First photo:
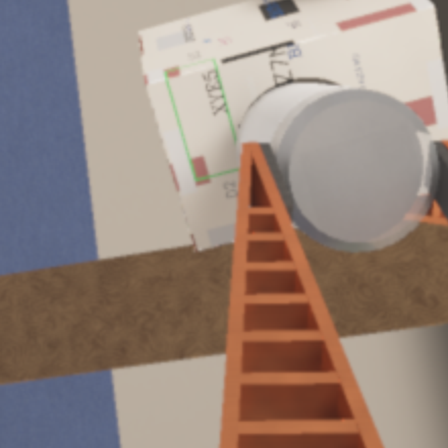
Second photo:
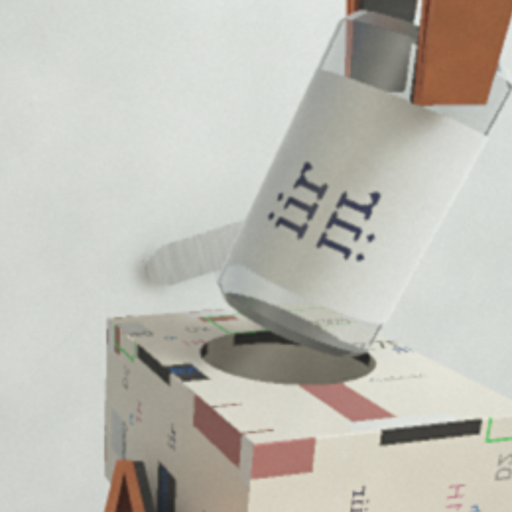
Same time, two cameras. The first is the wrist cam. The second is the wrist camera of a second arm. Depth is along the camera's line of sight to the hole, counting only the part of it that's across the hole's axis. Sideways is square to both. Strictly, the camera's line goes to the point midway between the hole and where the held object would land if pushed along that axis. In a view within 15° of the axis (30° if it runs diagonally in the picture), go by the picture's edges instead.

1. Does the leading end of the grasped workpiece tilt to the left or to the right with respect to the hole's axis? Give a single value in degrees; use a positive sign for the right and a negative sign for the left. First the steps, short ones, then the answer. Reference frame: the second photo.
Leading end at [287, 323]
30 mm back along its center line: [371, 158]
If it were straight, that would be at [304, 145]
The difference has a component of 69.5 px to the right
At about 6.46 px/mm, that's 69.5 / 6.46 = 10.8 mm
Its rear end leans asin(10.8 / 30) = 21° that way, so its leading end points to the left
Answer: -21

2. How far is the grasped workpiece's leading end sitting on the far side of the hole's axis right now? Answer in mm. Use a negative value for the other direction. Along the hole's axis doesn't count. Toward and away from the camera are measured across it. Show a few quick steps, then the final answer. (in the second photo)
The second photo: leading end at [287, 323], hole at [286, 355]
The first photo: leading end at [298, 146], hole at [303, 137]
Let g be the gap along the axis, d the offset away from the second photo's camera, and s the offset to the right in the second photo
s ≈ -0.3 mm
In the second photo it looks 5.5 mm out along the axis: 0.95 g + 0.31 d = 5.5
In the first photo it looks -1.7 mm across the axis (right is positive): -0.77 d + 0.63 s = -1.7
Solving: g = 5.1 mm, d = 2.0 mm
Answer: 2.0

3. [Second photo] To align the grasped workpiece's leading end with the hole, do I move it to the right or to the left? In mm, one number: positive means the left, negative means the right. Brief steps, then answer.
Leading end at [287, 323], hole at [286, 355]
Gap along the axis ≈ 5.2 mm
Pushed straight in, it lands at [284, 352]
Its miss has a component of 1.7 px to the left
Scale that way ≈ 5.92 px/mm
Offset = 1.7 / 5.92 = 0.3 mm
Answer: -0.3
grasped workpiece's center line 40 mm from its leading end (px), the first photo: [346, 166]
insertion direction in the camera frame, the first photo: [-0.01, -0.38, 0.92]
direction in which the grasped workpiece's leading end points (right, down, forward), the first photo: [-0.01, -0.01, 1.00]
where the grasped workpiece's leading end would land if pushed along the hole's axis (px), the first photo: [294, 136]
